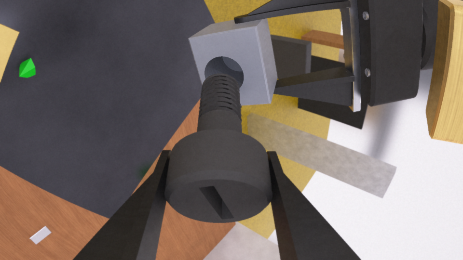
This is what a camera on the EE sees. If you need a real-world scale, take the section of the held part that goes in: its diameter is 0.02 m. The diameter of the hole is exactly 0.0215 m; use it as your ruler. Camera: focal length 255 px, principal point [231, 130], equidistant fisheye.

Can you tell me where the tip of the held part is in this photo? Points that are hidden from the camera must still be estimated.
[220, 88]
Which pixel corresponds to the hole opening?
[223, 75]
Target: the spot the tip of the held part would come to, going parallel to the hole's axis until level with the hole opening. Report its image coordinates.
[223, 84]
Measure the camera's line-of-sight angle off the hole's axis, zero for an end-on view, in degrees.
28.4 deg
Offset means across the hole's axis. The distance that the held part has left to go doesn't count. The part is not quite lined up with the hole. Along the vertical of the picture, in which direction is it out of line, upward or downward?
Downward
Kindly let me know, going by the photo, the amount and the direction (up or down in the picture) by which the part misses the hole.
Down, 5.1 mm
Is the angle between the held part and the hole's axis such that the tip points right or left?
Left
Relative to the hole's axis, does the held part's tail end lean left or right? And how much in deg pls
Right, 15.4 deg
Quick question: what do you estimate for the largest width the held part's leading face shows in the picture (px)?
35 px
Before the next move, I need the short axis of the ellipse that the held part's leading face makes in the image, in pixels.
27 px
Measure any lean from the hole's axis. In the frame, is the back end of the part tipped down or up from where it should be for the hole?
down
